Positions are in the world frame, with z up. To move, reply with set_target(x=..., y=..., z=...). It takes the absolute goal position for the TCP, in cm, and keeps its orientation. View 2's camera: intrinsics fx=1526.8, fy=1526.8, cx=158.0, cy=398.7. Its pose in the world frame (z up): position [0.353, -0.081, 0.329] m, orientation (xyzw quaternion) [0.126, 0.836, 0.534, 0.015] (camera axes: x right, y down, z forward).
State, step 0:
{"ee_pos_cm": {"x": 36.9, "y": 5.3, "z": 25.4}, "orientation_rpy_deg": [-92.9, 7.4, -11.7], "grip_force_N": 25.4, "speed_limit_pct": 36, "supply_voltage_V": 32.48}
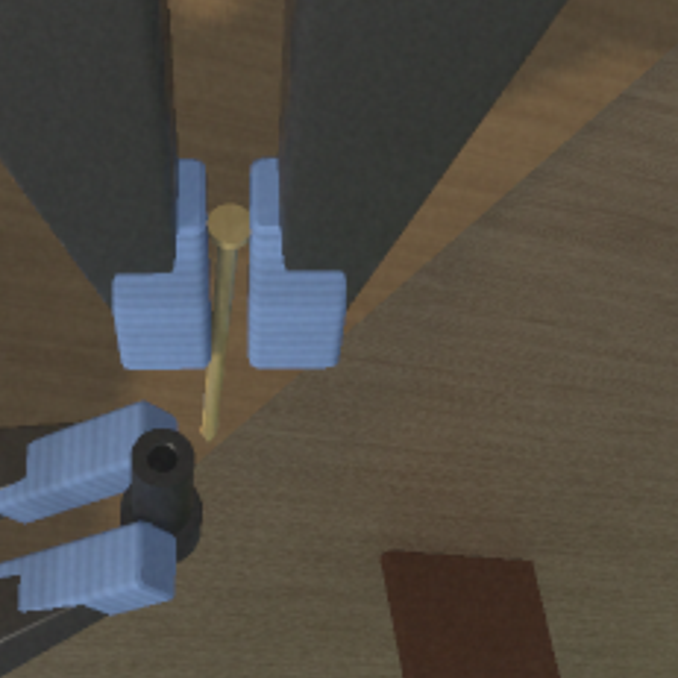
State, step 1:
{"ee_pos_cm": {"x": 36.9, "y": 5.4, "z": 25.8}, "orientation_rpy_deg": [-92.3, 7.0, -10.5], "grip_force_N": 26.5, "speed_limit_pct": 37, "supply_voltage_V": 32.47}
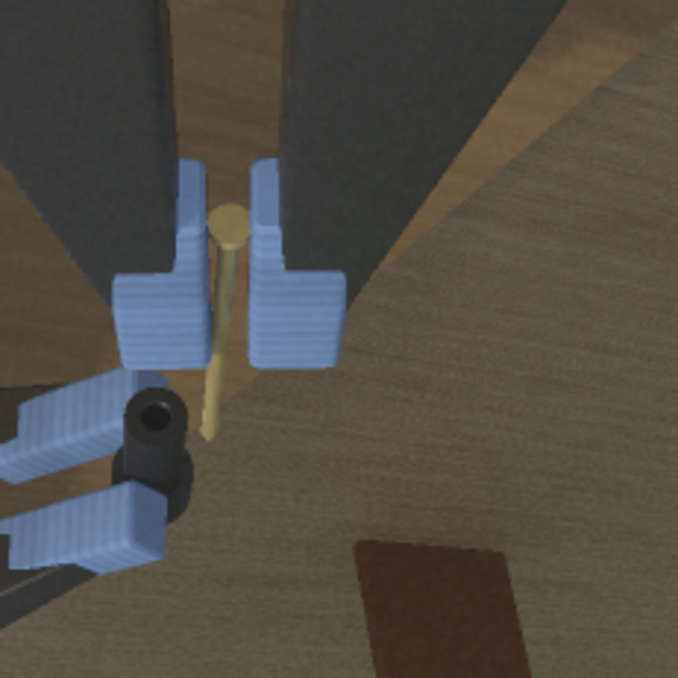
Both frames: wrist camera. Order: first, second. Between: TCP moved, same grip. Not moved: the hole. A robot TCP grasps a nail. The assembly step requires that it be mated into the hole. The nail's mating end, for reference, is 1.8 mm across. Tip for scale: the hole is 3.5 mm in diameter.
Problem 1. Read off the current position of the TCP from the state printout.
{"x": 36.9, "y": 5.4, "z": 25.8}
